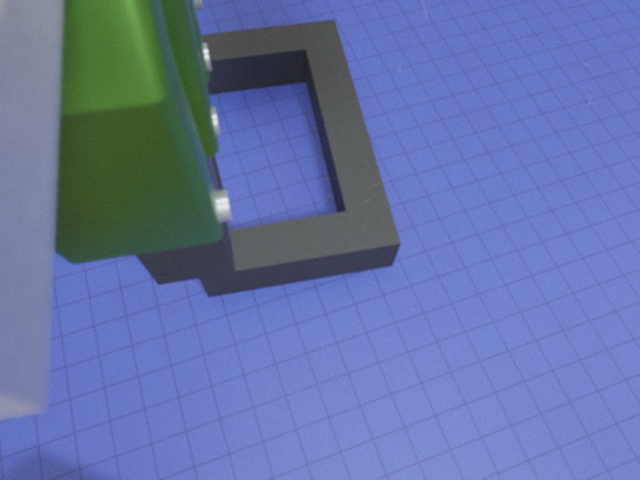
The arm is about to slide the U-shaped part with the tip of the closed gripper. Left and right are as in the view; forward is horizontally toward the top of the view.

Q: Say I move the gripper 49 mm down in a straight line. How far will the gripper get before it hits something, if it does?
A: About 36 mm
